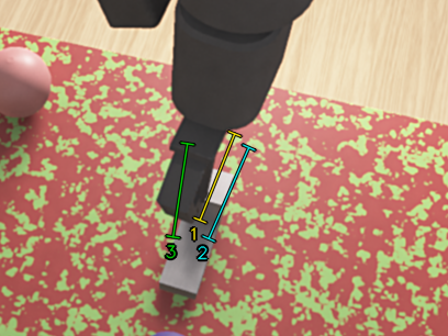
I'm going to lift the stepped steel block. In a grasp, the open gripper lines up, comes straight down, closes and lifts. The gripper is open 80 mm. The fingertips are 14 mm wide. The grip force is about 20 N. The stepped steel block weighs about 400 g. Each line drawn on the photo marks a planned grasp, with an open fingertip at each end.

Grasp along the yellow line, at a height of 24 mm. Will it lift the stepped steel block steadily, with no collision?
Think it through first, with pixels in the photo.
Open fingertips: (199, 220) and (234, 133)
Way in: clear.
The fingers overlap it by 17 mm from their tips.
Width at the pads: 25 mm
Once gripped, the pads press on it head-on.
Weight: about 400 g
Center of mass: (199, 222), 18 mm horizontally from the middle of where it's gripped
The pads can hold that.
Answer: Yes
